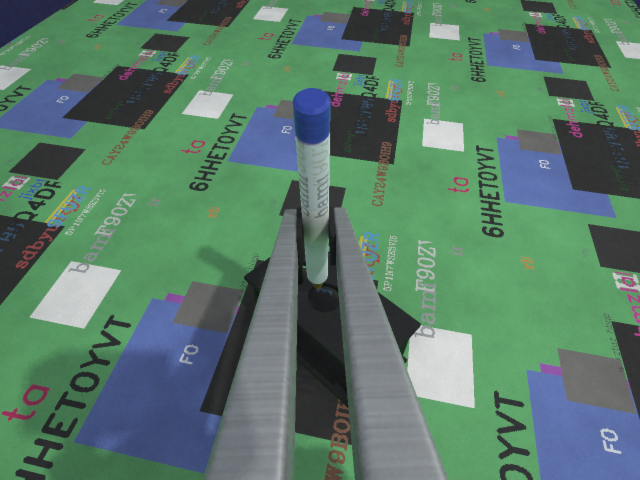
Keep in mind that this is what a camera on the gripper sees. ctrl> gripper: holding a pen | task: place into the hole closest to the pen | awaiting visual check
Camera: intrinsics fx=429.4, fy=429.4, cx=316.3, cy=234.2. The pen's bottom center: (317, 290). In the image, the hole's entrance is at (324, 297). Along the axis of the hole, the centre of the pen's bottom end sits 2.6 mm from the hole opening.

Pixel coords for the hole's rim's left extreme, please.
(307, 296)

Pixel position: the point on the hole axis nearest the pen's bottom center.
(324, 294)

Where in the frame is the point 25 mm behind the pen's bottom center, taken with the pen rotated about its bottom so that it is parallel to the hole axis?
(318, 260)

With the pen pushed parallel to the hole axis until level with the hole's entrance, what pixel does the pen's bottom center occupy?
(317, 293)

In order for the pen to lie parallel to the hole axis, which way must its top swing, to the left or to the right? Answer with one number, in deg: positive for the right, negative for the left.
1

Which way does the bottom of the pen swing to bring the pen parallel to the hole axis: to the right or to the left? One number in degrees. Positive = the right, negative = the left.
-1

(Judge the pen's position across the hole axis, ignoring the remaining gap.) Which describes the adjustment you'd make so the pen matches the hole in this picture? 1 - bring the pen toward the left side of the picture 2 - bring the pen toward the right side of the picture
2

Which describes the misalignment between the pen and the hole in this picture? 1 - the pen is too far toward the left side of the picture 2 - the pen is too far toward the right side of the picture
1

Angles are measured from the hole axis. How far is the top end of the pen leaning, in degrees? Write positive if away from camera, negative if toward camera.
-11°

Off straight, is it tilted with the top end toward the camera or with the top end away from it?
Top toward

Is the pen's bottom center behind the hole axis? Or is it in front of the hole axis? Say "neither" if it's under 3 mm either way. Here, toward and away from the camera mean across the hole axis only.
neither

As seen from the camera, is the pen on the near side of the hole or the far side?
far
